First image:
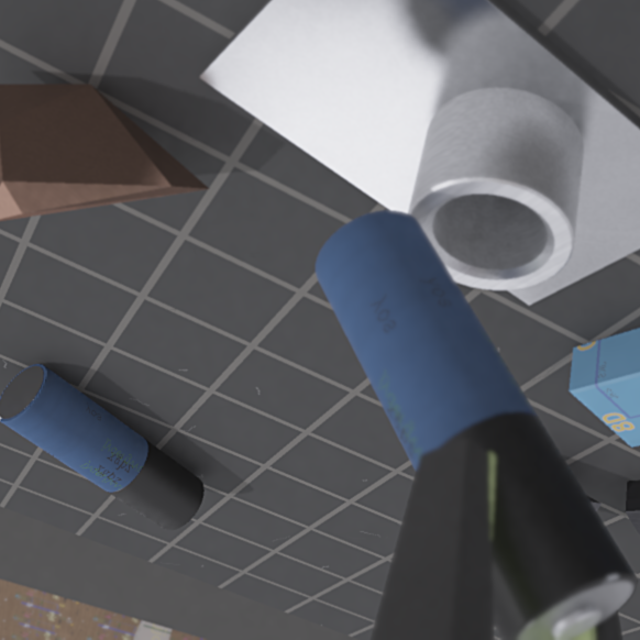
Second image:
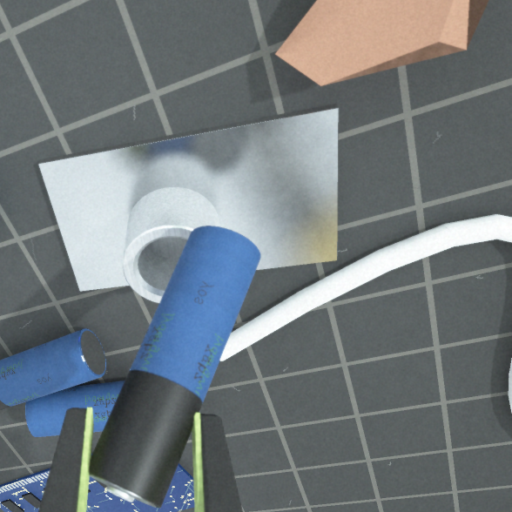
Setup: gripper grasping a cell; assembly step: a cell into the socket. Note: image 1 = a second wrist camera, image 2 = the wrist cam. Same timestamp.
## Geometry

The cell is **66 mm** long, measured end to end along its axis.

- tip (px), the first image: (368, 251)
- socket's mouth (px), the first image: (488, 238)
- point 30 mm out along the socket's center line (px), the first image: (461, 395)
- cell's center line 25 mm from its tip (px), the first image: (435, 371)
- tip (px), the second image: (225, 245)
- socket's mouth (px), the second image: (171, 267)
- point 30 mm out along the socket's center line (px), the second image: (169, 342)
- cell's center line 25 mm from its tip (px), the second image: (188, 332)
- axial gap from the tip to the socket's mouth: 7.4 mm
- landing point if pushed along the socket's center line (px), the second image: (223, 229)
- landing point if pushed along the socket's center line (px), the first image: (377, 216)

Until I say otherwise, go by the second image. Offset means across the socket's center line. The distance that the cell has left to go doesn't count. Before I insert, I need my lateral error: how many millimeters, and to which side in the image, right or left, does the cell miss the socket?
14.0 mm, right

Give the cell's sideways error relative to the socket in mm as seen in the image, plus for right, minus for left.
+14.0 mm

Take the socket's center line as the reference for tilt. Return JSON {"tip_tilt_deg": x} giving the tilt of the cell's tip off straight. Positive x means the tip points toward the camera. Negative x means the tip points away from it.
{"tip_tilt_deg": 27}

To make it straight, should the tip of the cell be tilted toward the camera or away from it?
The tip should be tilted 27° away from the camera.

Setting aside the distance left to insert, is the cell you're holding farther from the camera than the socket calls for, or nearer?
Nearer

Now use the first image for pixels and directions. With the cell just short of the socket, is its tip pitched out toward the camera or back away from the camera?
Back away from the camera

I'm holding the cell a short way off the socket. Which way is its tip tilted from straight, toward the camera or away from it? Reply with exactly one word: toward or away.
away

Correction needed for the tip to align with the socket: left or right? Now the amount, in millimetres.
right, 18.3 mm

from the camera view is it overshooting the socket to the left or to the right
to the left
